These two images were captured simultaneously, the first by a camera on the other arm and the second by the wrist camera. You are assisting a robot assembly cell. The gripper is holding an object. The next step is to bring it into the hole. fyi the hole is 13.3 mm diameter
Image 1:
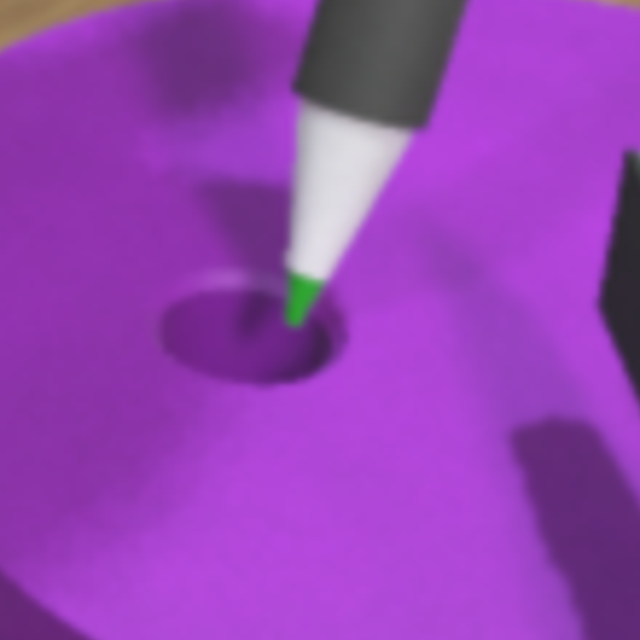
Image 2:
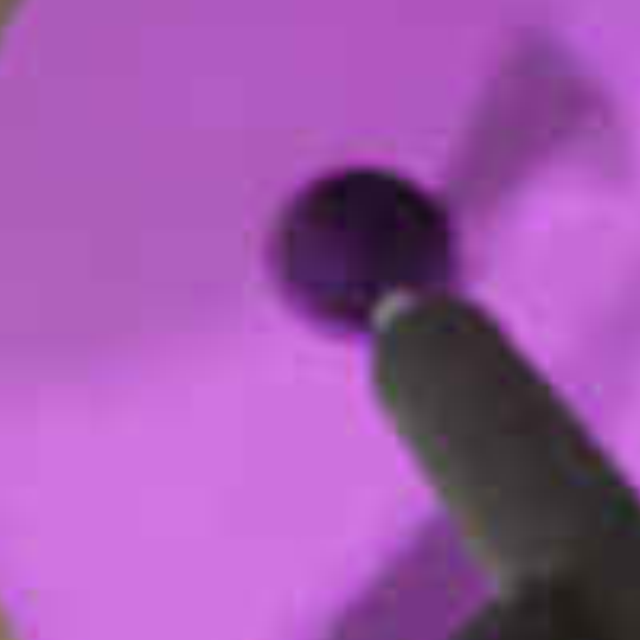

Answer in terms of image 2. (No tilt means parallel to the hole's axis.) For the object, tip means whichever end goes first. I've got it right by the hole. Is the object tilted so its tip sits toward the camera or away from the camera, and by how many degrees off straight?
Tip away from the camera, 10°

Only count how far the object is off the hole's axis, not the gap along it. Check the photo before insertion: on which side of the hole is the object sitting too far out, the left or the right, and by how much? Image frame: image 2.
The right, 2.6 mm

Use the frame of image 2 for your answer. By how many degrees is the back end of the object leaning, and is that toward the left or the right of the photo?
16°, toward the right.

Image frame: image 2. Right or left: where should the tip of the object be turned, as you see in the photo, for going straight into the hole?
right

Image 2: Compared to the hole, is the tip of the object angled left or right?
Left.

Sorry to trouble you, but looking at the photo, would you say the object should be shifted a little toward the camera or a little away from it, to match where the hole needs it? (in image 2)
toward

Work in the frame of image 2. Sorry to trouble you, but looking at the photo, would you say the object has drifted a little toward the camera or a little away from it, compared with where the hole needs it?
away
